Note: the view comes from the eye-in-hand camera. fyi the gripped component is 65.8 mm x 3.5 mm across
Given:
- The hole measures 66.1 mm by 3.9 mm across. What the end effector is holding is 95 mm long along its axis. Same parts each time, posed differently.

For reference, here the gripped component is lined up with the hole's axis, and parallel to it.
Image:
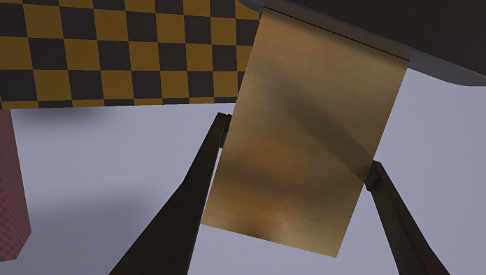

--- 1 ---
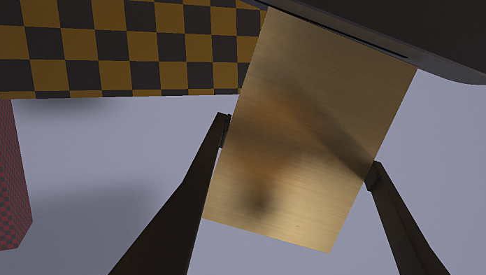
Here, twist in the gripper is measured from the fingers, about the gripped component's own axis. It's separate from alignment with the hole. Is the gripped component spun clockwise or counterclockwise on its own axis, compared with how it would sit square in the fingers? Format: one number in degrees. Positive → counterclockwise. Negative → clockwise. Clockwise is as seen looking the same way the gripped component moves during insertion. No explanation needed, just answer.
0.1
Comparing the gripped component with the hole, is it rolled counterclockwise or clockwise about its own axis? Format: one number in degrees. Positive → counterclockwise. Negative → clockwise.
0.0
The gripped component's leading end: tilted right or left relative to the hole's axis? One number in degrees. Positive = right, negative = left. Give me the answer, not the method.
2.7
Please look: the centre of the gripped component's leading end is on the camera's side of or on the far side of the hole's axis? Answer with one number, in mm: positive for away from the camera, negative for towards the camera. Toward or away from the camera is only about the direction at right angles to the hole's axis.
1.3
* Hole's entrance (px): (334, 30)
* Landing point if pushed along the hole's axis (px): (346, 34)

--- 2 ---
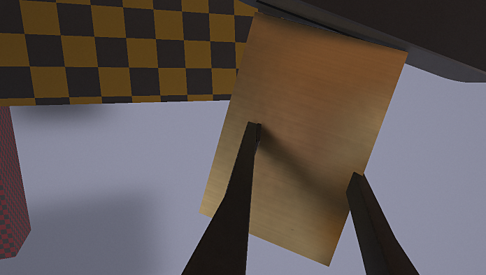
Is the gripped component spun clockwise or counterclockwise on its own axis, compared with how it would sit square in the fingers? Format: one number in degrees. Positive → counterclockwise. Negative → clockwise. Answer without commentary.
23.4
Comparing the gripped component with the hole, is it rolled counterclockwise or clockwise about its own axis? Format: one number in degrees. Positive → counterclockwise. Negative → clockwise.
23.4
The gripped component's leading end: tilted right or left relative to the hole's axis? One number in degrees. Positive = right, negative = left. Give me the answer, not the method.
-0.4
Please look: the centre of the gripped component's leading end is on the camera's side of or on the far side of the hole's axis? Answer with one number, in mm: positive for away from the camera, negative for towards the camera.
2.1
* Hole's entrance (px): (334, 29)
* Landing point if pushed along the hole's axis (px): (329, 29)

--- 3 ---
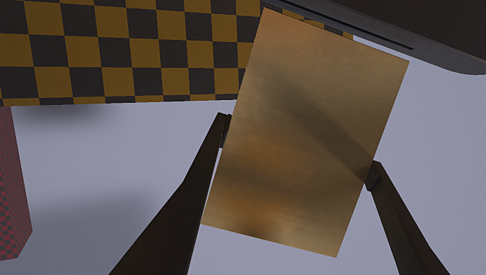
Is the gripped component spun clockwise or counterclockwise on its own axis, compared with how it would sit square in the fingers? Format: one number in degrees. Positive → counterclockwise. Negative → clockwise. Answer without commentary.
0.0
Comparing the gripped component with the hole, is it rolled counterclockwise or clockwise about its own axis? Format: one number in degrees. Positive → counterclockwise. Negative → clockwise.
0.0
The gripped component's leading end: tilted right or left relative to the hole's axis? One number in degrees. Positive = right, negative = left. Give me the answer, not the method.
0.2
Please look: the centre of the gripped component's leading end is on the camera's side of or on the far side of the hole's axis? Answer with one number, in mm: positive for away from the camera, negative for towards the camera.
-0.1
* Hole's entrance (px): (343, 23)
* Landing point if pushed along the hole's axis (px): (343, 23)

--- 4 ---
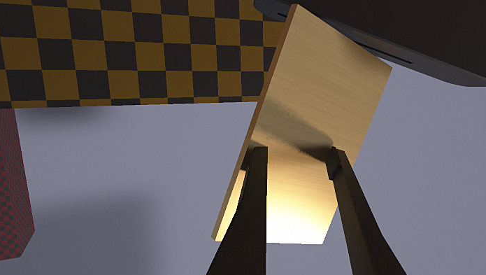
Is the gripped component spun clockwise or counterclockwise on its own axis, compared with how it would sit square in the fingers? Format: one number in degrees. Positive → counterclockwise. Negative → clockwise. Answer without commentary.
-30.8
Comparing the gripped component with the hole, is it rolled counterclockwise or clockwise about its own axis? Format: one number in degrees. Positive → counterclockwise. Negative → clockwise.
-30.8
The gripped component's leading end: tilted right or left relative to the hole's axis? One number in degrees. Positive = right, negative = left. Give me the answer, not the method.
1.9
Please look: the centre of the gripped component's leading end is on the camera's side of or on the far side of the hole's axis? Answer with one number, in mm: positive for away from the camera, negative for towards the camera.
-9.6
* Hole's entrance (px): (347, 39)
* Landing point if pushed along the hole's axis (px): (350, 34)

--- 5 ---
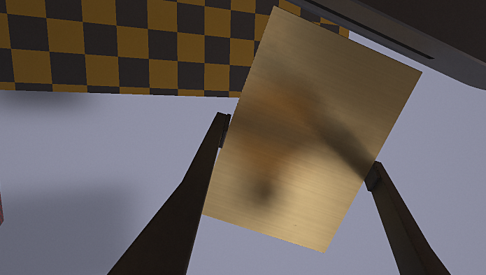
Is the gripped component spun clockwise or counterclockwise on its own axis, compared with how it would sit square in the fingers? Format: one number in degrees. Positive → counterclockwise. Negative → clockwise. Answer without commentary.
0.6
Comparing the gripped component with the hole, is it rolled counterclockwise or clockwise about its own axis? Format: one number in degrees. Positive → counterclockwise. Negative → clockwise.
1.9
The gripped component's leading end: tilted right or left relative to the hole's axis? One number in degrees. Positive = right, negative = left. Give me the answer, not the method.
2.8
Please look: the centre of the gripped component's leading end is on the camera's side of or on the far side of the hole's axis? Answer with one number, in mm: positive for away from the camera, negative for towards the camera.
9.6
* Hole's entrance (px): (358, 24)
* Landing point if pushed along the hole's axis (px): (354, 30)

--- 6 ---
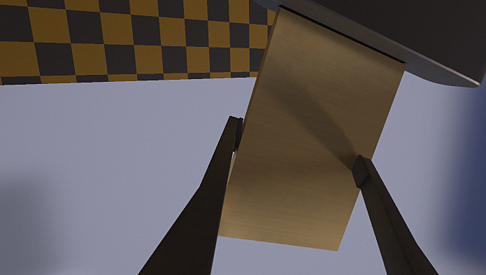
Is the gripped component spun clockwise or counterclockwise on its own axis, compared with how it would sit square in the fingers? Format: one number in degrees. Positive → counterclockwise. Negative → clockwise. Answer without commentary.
-15.4
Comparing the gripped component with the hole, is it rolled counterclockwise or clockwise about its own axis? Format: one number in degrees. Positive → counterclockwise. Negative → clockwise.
0.0
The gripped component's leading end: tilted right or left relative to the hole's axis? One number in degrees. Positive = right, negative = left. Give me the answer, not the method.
0.0
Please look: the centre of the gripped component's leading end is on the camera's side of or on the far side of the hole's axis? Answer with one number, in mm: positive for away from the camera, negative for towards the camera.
0.0
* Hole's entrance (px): (348, 37)
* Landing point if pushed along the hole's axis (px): (348, 37)
